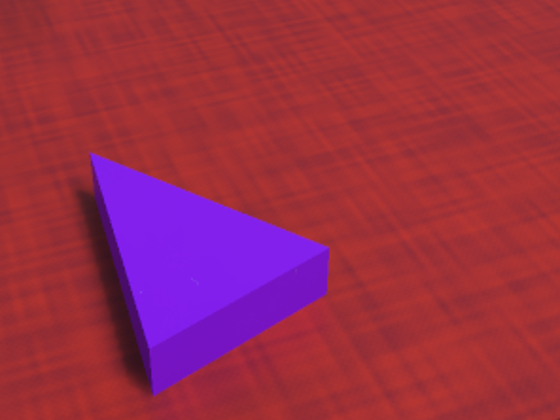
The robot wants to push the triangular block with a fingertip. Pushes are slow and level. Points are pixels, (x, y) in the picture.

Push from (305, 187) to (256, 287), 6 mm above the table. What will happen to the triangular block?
It slides, and turns clockwise by about 40° (seen from above).

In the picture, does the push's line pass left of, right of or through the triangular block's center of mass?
Right of it

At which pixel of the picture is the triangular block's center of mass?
(187, 265)

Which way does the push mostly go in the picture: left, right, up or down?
down
